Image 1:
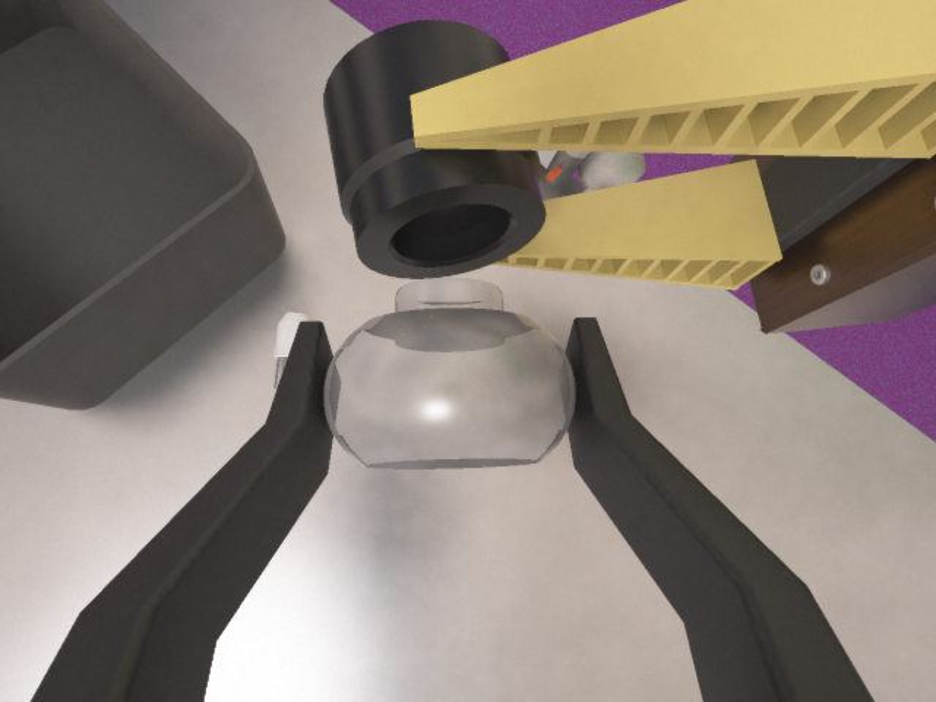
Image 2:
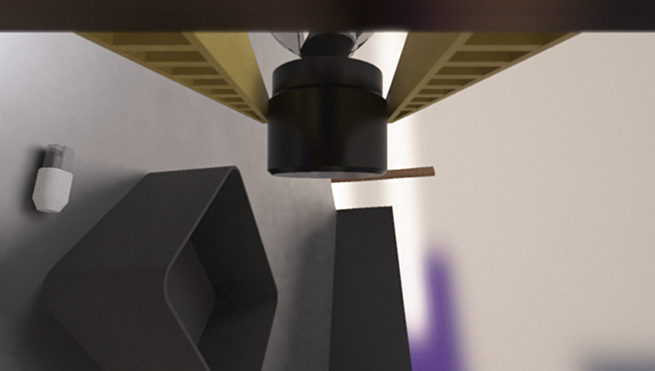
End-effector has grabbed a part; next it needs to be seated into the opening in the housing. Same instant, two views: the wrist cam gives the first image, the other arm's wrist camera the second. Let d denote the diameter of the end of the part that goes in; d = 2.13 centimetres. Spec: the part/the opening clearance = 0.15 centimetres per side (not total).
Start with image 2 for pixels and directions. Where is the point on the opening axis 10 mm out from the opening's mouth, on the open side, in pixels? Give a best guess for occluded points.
[327, 50]
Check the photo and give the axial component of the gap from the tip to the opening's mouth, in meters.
0.0112 m
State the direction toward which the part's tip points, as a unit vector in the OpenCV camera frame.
[0.08, 0.97, -0.22]
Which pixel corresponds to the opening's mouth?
[327, 78]
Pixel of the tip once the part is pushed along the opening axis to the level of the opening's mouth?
[327, 81]
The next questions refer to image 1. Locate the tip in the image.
[449, 292]
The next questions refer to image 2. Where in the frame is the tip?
[327, 50]
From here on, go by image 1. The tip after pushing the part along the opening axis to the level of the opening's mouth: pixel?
[438, 241]
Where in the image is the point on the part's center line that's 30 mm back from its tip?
[451, 447]
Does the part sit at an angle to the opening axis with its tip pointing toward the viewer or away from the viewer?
Toward
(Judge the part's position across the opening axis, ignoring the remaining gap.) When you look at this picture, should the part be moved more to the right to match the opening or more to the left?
right
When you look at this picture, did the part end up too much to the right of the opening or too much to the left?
left
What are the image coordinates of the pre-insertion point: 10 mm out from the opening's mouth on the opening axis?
[463, 284]
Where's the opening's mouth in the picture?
[452, 239]
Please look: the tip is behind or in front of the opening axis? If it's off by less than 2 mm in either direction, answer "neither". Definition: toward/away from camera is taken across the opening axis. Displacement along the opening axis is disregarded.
neither
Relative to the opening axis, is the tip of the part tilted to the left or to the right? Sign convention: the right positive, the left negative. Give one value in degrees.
11
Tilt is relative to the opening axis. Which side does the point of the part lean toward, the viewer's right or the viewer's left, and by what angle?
The viewer's right, 11°
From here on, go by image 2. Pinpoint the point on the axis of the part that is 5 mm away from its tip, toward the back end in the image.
[326, 38]
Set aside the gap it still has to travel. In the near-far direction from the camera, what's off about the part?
It's too far from the camera.
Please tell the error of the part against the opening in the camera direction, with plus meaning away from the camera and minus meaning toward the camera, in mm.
+3.1 mm
